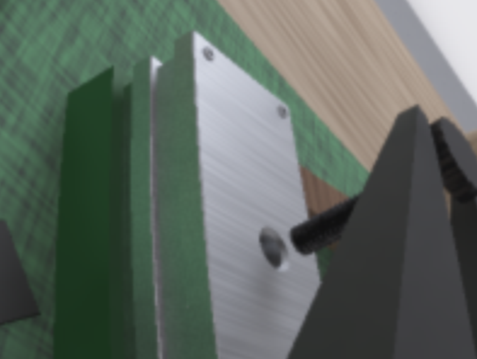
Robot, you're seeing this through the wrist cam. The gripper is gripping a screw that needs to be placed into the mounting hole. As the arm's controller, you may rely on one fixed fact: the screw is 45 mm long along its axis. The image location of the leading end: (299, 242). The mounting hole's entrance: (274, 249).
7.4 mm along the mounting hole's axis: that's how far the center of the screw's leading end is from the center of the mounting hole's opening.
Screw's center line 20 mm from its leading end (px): (368, 206)
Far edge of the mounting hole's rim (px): (283, 245)
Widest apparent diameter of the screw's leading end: 32 px
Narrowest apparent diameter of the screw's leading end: 15 px
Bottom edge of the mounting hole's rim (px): (282, 266)
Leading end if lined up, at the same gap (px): (299, 238)
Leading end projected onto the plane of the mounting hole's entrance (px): (274, 252)
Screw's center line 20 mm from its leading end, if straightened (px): (370, 209)
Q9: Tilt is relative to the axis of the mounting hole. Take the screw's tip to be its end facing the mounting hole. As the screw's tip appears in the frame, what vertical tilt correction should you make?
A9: Tip tilted up
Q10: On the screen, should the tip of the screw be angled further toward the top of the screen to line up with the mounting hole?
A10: Yes
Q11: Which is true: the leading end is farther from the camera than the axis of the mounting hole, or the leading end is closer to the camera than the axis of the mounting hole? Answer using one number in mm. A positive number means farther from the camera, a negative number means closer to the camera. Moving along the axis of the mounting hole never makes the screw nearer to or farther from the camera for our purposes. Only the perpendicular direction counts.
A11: -1.1
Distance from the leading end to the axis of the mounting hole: 1.4 mm
